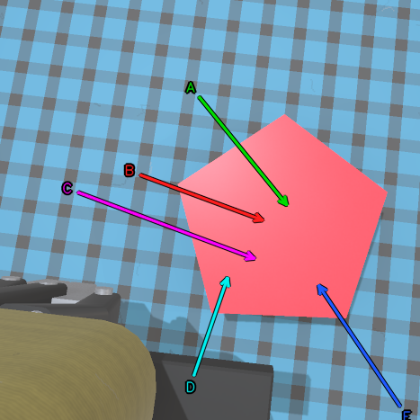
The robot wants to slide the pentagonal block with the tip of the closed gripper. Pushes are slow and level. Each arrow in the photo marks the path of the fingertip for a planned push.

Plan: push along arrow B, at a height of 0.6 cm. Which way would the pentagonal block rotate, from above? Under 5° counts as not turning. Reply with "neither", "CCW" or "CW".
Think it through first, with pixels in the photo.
The push goes from (140, 175) to (262, 220).
In the photo, it goes mostly right.
The center of mass is at (279, 223).
The push's line passes through the center of mass.
Pushing right, through the center of mass, slides it with almost no turn.
Answer: neither
